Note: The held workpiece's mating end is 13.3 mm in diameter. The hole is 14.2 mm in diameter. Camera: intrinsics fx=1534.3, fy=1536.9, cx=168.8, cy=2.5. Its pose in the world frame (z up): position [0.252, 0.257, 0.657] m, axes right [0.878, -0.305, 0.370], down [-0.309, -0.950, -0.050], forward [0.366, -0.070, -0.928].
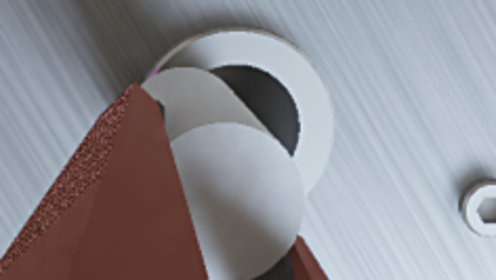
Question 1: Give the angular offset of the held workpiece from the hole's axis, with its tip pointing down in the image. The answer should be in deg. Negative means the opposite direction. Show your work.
Tip at (183, 125)
30 mm back along its center line: (218, 195)
If it were straight, that would be at (218, 195)
The difference has a component of 0.0 px down in the image
At about 11.28 px/mm, that's 0.0 / 11.28 = 0.0 mm
Its back end leans asin(0.0 / 30) = 0° that way
So: 0
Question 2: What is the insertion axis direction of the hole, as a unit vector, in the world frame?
[0.32, 0.08, -0.94]
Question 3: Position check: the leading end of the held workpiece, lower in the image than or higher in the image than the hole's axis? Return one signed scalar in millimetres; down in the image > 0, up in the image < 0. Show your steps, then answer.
Tip at (183, 125), hole at (235, 128)
Gap along the axis ≈ 1.6 mm
Pushed straight in, it lands at (181, 122)
Its miss has a component of 7.8 px up in the image
Scale that way ≈ 9.17 px/mm
Offset = 7.8 / 9.17 = 0.9 mm
So: -0.9
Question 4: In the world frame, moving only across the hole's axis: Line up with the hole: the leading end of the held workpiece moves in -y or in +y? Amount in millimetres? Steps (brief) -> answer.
Move right ≈ 5.8 mm, along [0.91, -0.30, 0.28]
Move down in the image ≈ 0.9 mm, along [-0.26, -0.95, -0.17]
y: 5.8 × -0.3 + 0.9 × -0.95 = -2.6 mm
So: -y, 2.6 mm
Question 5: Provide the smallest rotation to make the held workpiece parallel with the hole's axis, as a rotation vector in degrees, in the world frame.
[0, 0, 0]
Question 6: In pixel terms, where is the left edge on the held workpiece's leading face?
(124, 126)
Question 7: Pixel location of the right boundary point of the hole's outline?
(300, 127)
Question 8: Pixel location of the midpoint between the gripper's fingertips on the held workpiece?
(201, 173)
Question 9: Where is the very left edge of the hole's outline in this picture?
(170, 130)
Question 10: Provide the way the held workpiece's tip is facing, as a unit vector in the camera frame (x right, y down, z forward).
[-0.09, -0.12, 0.99]
